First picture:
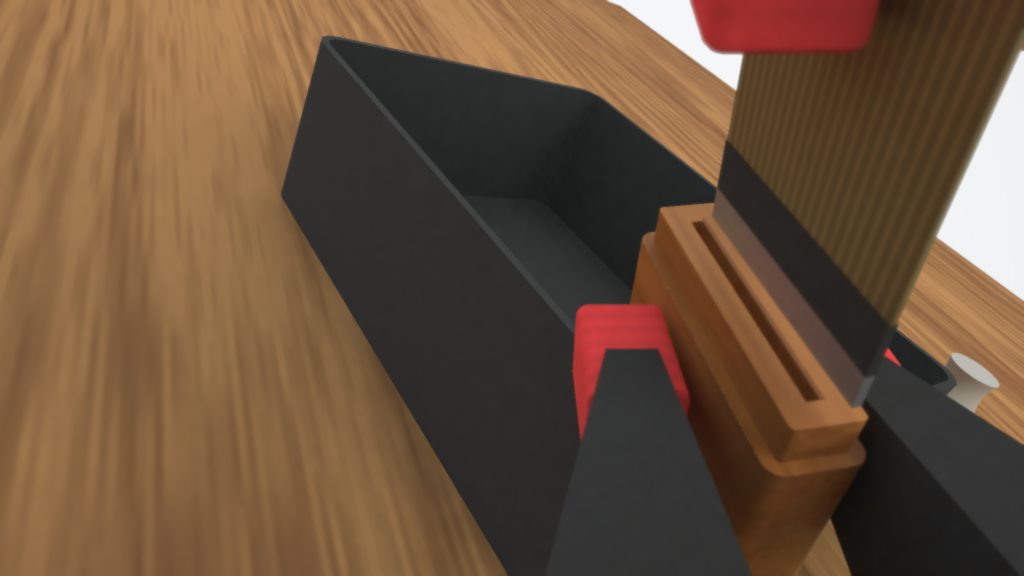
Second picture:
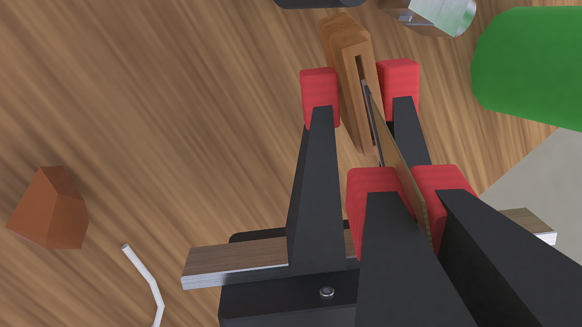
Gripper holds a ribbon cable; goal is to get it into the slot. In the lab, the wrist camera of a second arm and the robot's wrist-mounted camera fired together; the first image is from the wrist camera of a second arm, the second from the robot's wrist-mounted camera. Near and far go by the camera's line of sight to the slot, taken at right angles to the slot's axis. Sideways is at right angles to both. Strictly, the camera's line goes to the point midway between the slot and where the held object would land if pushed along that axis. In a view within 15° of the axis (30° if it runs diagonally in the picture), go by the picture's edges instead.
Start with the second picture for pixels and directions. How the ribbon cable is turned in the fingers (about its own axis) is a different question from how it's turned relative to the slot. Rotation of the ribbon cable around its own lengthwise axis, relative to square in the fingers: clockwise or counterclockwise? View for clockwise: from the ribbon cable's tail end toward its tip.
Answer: counterclockwise

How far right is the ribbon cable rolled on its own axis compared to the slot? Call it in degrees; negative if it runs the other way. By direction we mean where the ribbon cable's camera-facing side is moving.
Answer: -2

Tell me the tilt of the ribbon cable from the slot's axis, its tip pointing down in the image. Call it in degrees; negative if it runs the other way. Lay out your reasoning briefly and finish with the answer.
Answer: Tip at [373, 124]
10 mm back along its center line: [380, 142]
If it were straight, that would be at [383, 141]
The difference has a component of 0.9 px down in the image
At about 3.34 px/mm, that's 0.9 / 3.34 = 0.3 mm
Its tail end leans asin(0.3 / 10) = 2° that way, so its tip points up in the image
So: -2

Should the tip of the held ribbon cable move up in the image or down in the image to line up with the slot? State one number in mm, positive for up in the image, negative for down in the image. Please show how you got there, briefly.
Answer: Tip at [373, 124], slot at [367, 103]
Gap along the axis ≈ 4.3 mm
Pushed straight in, it lands at [369, 118]
Its miss has a component of 15.2 px down in the image
Scale that way ≈ 3.16 px/mm
Offset = 15.2 / 3.16 = 4.8 mm
So: 4.8

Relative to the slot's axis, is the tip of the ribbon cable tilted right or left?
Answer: right
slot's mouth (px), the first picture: [747, 296]
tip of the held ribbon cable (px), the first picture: [775, 297]
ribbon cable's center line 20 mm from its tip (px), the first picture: [826, 118]
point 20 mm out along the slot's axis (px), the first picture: [801, 133]
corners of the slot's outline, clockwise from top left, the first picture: [691, 219], [702, 218], [821, 397], [806, 399]
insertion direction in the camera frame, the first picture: [-0.03, 0.75, 0.66]
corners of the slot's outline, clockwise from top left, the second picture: [354, 56], [360, 55], [378, 144], [373, 146]
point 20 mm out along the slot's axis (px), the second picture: [388, 134]
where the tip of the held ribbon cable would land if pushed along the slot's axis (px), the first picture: [764, 327]

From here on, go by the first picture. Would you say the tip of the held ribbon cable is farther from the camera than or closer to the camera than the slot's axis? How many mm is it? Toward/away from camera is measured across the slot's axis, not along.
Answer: closer, 4.1 mm

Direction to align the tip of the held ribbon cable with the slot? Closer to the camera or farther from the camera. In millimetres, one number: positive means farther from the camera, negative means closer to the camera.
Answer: 4.1

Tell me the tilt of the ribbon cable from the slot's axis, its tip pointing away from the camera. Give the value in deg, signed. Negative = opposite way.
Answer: 3

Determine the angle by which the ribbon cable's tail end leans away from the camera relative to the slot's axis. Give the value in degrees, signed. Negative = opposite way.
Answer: -3
